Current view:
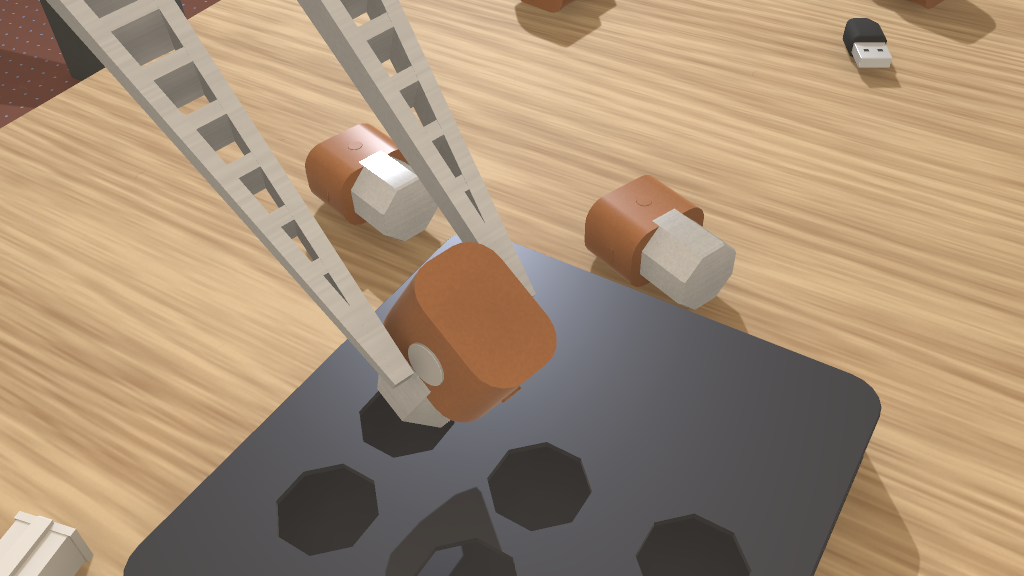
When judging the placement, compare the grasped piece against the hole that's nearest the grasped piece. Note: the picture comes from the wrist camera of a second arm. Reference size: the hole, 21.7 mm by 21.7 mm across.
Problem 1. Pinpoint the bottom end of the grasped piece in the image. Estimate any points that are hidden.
[423, 380]
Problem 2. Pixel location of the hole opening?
[406, 417]
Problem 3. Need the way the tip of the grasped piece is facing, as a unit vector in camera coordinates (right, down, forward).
[-0.40, 0.43, 0.81]
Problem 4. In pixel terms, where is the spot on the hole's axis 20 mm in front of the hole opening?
[396, 361]
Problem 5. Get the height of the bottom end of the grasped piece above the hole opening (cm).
1.6
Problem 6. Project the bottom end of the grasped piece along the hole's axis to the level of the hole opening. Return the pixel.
[430, 425]
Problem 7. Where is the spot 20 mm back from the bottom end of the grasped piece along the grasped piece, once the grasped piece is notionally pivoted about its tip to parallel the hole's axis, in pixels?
[414, 318]
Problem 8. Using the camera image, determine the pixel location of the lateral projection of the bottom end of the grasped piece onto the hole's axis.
[398, 371]
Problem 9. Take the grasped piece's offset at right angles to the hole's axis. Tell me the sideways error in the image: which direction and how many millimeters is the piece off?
Right, 5 mm
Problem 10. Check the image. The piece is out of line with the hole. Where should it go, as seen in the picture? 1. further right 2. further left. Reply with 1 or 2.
2
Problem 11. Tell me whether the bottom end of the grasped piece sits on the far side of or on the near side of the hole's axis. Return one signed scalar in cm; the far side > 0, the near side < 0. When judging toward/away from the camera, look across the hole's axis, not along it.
-0.4
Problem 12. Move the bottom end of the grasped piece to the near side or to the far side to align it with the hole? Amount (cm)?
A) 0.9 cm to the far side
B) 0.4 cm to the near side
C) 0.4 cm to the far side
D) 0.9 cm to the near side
C
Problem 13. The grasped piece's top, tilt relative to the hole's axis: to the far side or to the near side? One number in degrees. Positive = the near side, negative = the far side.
23
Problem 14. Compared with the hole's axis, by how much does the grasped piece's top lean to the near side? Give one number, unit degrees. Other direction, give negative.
23
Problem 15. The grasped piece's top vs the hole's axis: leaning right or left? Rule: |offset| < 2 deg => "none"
right
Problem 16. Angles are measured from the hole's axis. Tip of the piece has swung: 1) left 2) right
1
